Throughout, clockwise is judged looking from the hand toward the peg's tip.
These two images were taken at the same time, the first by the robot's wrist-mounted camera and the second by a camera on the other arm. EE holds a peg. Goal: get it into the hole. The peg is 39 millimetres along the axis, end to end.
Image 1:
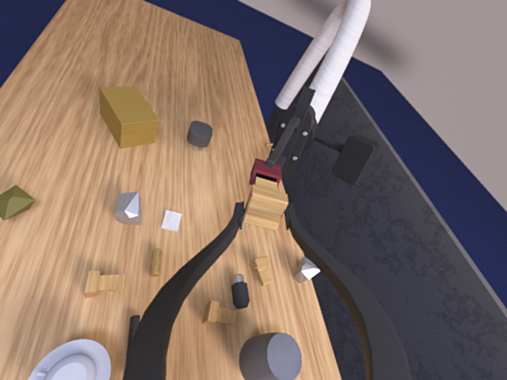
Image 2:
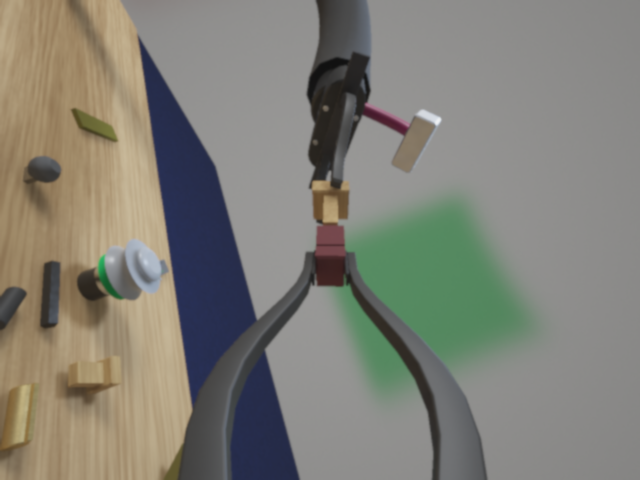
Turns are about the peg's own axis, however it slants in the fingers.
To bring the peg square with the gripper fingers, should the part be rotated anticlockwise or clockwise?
anticlockwise
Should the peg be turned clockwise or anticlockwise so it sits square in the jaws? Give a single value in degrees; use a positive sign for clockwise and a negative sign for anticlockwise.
-18
